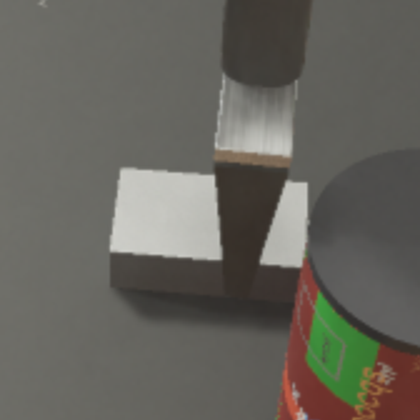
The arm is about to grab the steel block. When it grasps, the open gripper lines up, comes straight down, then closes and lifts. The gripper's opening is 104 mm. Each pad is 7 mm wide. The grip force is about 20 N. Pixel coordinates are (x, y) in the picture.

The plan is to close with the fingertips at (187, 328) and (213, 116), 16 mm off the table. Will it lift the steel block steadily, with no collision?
Yes.
